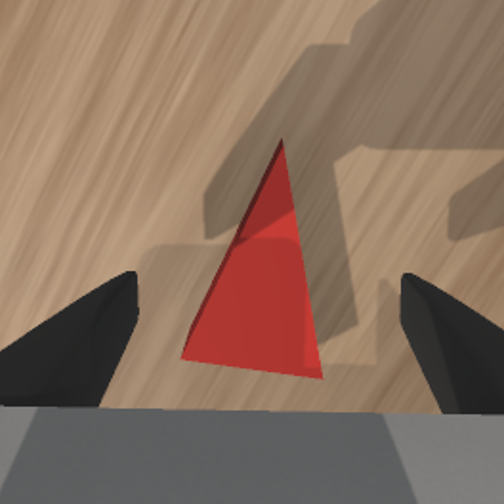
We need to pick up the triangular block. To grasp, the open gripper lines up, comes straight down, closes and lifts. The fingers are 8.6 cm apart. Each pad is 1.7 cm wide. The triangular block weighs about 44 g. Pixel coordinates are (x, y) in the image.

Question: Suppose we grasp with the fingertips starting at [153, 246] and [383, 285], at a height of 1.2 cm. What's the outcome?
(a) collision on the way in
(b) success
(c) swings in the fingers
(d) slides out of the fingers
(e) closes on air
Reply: b
